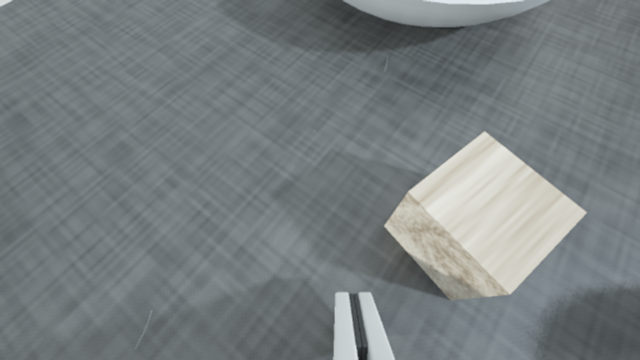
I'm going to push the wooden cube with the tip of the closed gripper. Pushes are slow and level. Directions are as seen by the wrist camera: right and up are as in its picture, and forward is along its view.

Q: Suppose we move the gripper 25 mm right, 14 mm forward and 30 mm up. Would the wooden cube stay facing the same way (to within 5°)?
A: No
